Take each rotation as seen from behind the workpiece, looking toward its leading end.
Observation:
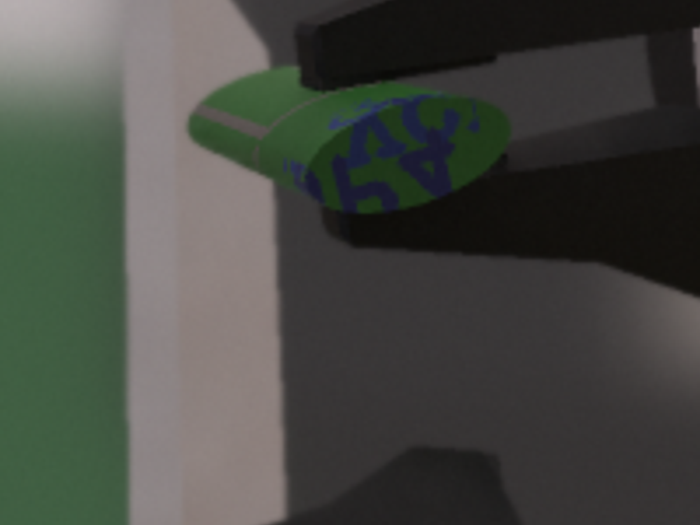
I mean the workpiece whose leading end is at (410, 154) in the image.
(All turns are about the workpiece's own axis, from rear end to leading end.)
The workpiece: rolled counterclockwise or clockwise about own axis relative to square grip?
clockwise

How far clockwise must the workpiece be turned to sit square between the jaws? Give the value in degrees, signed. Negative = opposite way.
-6
